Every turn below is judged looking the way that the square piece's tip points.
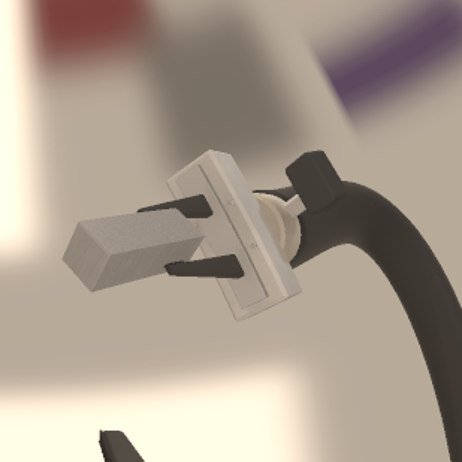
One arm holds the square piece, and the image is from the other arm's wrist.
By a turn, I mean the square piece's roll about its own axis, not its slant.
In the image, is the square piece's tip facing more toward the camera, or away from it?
Toward
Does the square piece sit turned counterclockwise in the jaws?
No
